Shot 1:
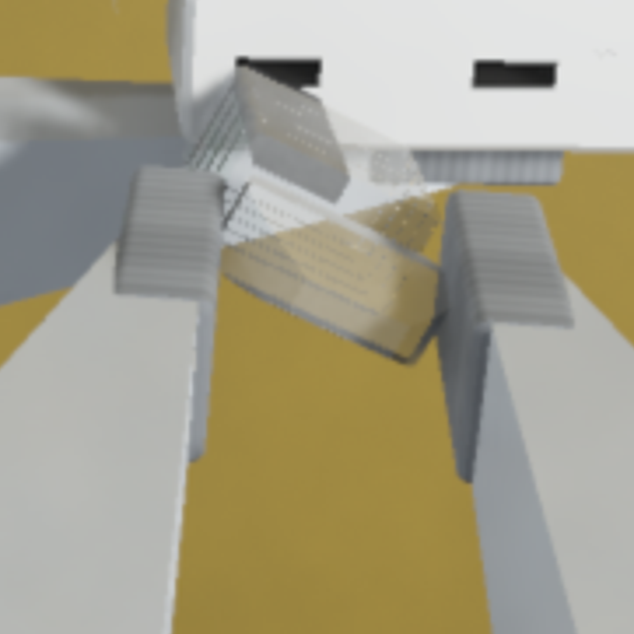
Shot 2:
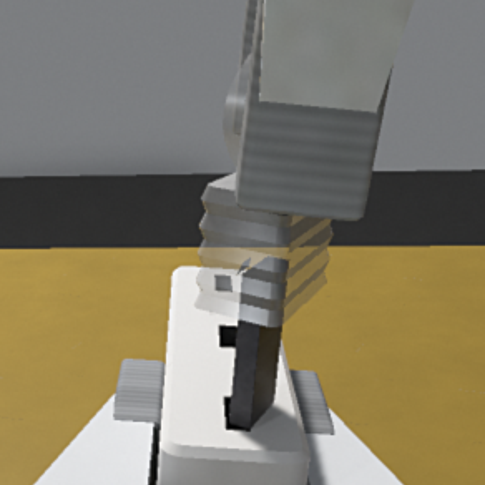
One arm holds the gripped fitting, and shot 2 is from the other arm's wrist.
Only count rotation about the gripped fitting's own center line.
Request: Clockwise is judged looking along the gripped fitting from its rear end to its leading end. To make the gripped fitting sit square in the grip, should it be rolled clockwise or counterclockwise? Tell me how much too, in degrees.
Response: Counterclockwise, 24.9 degrees
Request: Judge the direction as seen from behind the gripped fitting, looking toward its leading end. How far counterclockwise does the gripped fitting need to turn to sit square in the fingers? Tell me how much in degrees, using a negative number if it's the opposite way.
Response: +24.9
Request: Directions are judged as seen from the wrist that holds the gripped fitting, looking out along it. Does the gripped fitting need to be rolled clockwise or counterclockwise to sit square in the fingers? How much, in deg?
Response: Counterclockwise, 24.9 degrees
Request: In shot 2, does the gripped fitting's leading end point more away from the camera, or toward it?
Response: Away
